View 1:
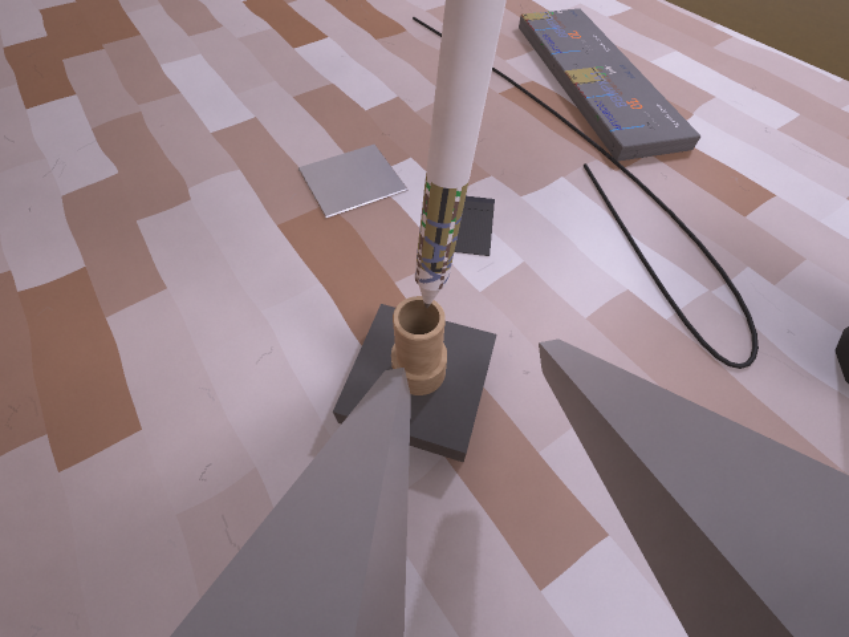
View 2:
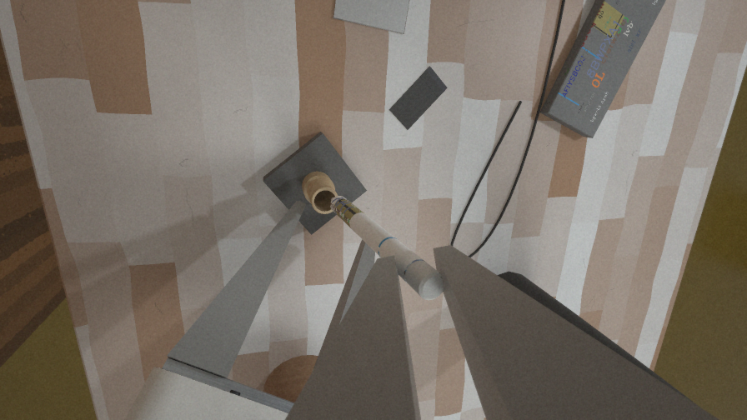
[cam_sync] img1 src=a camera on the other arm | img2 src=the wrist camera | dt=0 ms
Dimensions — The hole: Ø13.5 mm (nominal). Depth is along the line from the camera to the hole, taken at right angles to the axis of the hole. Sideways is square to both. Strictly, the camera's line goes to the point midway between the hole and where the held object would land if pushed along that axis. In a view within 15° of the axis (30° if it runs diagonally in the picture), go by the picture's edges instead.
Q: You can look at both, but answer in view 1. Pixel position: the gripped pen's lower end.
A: x=426, y=307

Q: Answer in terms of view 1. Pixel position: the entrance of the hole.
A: x=418, y=316

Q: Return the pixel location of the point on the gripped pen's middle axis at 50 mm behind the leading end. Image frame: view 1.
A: x=447, y=174

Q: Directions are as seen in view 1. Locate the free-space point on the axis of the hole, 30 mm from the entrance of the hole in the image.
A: x=418, y=254

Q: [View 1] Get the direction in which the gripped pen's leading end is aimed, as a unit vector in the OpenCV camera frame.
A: [-0.10, 0.60, 0.79]

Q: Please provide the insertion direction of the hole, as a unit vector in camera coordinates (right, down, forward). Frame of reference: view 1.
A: [-0.01, 0.54, 0.84]

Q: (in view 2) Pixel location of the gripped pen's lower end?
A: x=332, y=198

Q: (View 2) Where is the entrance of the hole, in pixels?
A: x=325, y=201

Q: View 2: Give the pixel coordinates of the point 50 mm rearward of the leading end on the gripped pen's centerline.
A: x=359, y=222

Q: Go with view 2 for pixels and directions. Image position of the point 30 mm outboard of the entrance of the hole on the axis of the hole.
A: x=333, y=215

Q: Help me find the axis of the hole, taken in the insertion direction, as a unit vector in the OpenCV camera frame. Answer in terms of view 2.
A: [-0.26, -0.31, 0.92]

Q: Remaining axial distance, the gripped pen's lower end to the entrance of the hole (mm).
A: 0.2 mm

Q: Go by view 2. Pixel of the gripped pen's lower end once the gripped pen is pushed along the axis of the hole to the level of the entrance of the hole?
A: x=332, y=198

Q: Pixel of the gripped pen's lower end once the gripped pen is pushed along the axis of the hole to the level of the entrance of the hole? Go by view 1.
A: x=426, y=307

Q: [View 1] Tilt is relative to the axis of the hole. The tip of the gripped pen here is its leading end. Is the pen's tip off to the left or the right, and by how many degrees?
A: The left, 5°

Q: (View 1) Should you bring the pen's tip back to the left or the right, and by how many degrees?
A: The right, 5°

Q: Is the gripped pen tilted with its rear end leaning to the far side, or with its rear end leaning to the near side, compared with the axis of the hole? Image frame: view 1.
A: far side

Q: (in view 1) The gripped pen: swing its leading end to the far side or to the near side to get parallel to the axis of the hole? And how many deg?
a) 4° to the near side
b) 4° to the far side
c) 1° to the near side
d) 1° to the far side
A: b

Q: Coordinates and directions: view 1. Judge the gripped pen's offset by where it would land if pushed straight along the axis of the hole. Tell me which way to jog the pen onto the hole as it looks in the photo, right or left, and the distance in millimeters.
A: Left, 2.5 millimeters

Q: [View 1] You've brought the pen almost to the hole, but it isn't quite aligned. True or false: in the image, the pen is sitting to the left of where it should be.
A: False

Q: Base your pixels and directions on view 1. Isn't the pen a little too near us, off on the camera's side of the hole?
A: No

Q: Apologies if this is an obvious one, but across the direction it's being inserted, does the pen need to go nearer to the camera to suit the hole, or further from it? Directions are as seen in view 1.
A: nearer
